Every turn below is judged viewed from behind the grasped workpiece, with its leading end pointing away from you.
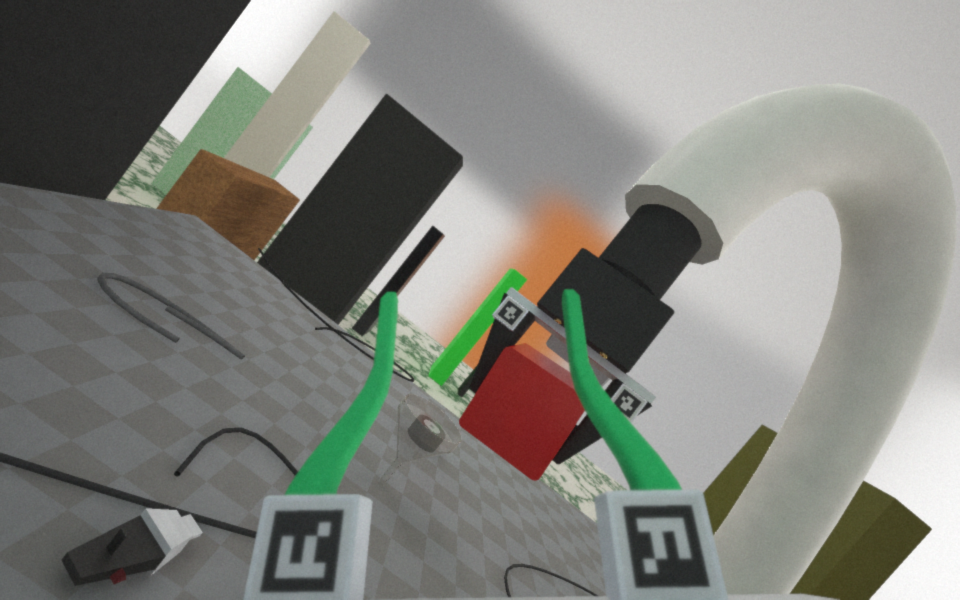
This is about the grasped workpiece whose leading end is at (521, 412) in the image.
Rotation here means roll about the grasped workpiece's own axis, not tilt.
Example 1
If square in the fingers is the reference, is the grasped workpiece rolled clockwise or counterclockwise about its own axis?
Clockwise
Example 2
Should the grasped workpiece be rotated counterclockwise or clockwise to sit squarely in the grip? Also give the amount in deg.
Counterclockwise, 5°
